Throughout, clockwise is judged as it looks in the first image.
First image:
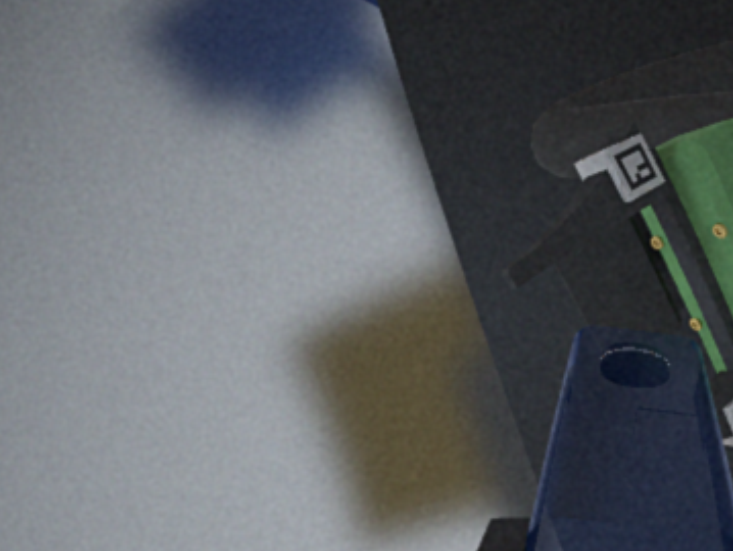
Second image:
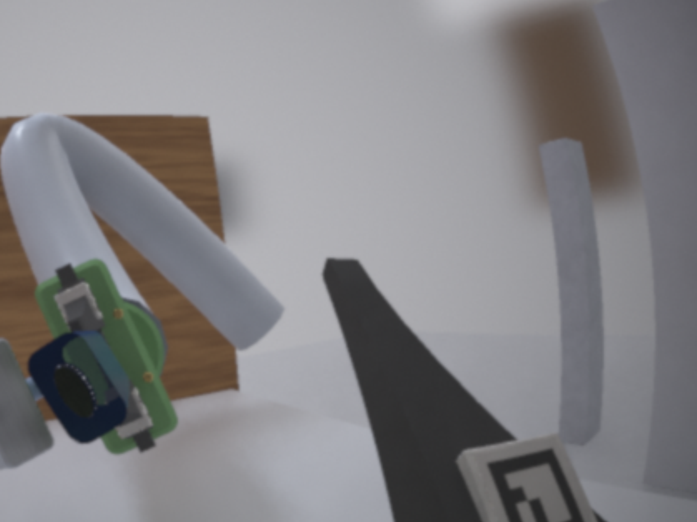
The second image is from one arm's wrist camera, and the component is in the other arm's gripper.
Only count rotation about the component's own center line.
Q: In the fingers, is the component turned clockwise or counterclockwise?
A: clockwise
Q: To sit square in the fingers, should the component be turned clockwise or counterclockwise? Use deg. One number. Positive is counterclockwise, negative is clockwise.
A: 7
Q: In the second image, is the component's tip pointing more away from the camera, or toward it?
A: toward
